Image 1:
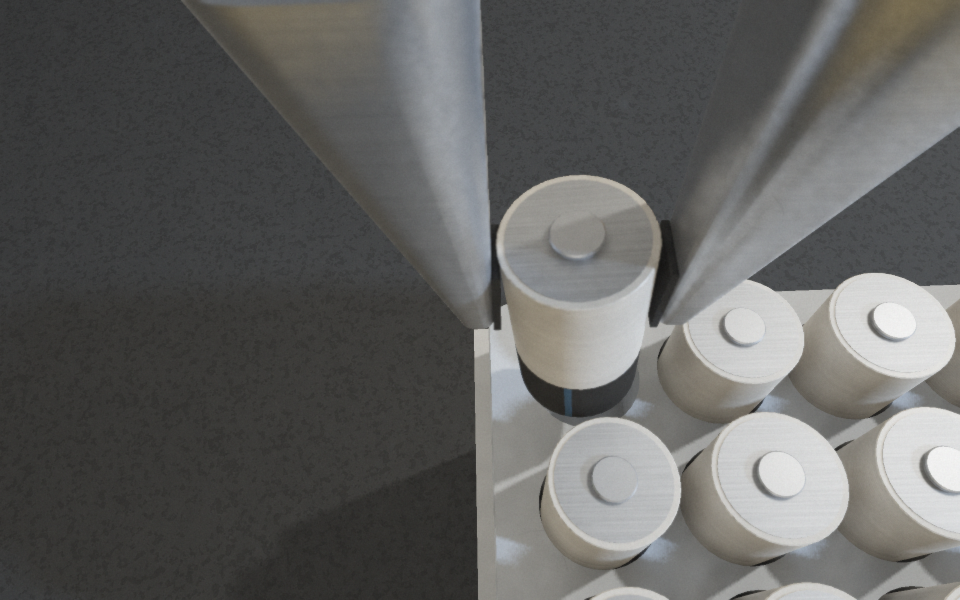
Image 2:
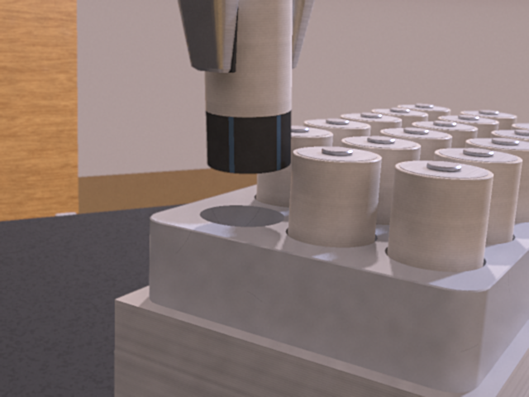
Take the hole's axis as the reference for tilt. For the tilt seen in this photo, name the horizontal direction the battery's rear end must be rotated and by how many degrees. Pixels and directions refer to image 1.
Right, 5°
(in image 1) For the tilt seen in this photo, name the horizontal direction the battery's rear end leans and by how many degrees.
Left, 5°
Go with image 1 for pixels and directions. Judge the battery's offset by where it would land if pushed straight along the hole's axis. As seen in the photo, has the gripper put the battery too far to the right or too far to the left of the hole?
It has put it too far to the left.
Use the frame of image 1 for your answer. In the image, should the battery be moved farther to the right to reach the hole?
Yes
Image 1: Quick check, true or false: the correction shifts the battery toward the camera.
False
